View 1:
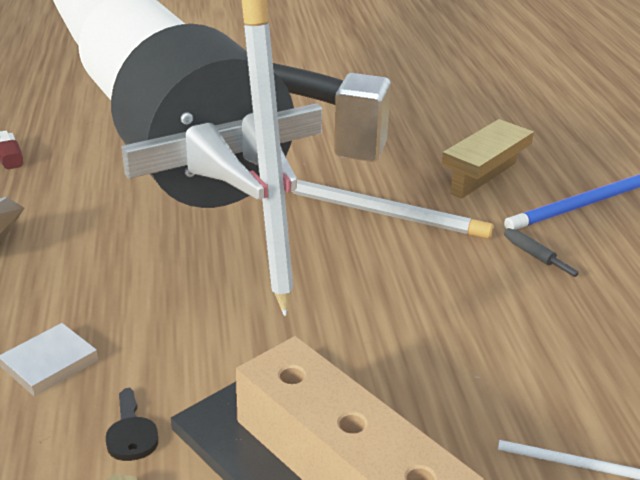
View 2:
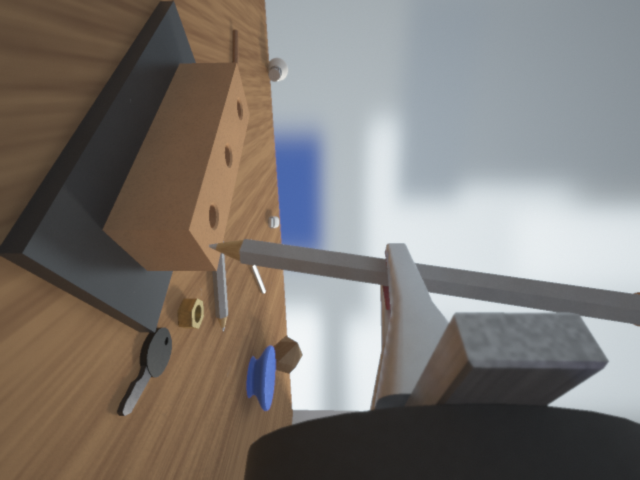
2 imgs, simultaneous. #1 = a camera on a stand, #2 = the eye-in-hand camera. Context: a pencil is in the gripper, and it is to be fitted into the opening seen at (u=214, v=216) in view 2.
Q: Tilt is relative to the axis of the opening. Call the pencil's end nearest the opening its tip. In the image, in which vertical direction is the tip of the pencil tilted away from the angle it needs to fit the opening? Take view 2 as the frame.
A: Up
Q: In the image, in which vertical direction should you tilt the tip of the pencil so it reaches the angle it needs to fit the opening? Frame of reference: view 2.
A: Down
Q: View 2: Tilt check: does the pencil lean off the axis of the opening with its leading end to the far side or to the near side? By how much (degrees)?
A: far side, 7 deg
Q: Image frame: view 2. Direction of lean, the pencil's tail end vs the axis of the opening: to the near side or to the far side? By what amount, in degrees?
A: near side, 7 deg
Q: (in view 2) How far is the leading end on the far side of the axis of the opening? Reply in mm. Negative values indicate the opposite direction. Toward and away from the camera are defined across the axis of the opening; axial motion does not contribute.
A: -26.8
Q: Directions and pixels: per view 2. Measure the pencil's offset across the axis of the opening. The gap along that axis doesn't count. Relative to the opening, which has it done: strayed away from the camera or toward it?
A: toward
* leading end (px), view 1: (285,315)
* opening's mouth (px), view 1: (292,374)
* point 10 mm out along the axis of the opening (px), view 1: (292,355)
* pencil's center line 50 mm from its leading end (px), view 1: (274,208)
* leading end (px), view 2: (209,245)
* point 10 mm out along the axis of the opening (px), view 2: (237,216)
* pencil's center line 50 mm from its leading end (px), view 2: (358,267)
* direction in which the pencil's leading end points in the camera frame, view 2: [-0.98, -0.13, 0.16]
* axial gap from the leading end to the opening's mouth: 8.2 mm
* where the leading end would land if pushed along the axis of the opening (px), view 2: (185,245)
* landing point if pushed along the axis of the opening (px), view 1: (285,329)
